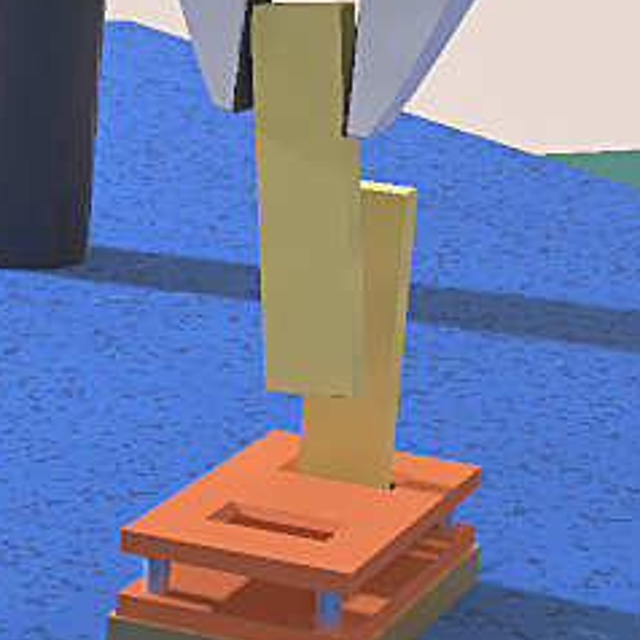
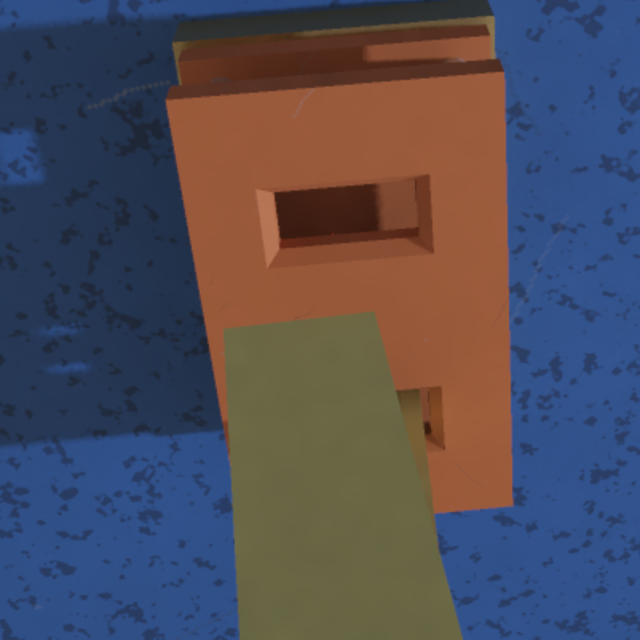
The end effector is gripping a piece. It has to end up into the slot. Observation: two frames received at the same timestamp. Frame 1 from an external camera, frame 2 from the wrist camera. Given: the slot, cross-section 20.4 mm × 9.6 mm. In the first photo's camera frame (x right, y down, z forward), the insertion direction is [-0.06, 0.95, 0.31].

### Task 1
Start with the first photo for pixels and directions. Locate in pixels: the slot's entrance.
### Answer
[277, 521]

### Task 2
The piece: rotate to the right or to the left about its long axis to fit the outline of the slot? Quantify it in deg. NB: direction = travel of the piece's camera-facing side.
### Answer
4 degrees right

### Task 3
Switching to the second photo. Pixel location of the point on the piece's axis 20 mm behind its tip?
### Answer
[321, 471]

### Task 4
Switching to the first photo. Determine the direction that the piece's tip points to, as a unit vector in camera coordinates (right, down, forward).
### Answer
[0.05, 0.96, 0.26]

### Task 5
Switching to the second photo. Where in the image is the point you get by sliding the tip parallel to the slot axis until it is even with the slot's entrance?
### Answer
[304, 216]

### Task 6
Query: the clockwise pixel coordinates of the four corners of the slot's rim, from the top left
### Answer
[271, 199], [416, 186], [420, 244], [278, 256]

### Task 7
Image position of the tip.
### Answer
[300, 341]

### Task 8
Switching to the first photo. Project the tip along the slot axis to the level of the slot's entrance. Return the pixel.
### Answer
[303, 528]

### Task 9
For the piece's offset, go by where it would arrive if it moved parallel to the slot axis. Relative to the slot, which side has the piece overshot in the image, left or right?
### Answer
Right

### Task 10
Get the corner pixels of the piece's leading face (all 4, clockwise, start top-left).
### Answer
[264, 392], [279, 384], [366, 389], [351, 397]

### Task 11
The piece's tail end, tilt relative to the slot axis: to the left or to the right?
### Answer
left

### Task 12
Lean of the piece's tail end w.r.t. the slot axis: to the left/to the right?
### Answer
left

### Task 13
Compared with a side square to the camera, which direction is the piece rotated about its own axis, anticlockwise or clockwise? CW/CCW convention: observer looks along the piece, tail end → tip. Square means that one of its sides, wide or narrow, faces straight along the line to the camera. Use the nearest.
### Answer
clockwise

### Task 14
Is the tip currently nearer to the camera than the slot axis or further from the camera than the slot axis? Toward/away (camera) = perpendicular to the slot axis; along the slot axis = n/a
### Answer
nearer

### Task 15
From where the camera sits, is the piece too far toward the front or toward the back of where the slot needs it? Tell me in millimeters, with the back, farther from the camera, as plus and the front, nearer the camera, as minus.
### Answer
-3 mm

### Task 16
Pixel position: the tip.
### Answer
[315, 390]

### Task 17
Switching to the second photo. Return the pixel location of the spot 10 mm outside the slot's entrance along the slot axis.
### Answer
[348, 263]

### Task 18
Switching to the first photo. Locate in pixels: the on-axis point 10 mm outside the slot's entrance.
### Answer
[281, 470]

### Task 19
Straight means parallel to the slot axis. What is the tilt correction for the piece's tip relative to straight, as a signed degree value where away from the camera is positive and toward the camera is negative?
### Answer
+3°

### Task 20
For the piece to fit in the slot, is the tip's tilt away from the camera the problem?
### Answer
No

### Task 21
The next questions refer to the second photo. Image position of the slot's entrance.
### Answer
[346, 222]

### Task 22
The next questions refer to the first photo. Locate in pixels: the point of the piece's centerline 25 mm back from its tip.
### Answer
[310, 257]
